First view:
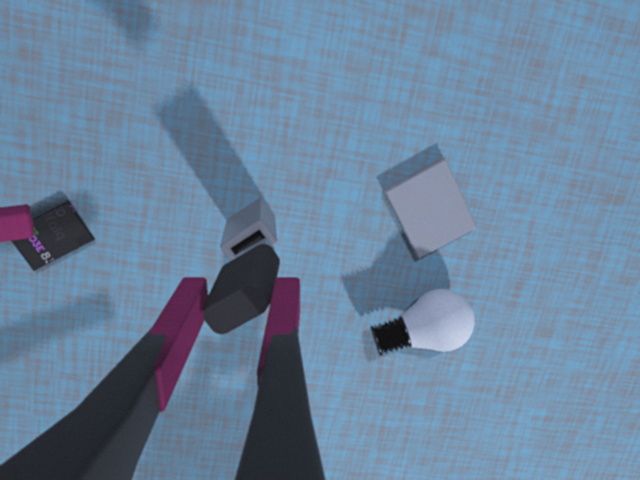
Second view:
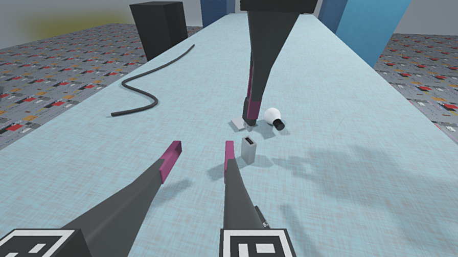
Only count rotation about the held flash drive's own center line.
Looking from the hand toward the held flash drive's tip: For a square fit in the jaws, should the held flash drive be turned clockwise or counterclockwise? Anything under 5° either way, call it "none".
clockwise
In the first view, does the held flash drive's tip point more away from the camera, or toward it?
away
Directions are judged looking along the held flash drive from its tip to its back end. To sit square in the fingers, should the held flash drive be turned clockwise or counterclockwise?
counterclockwise
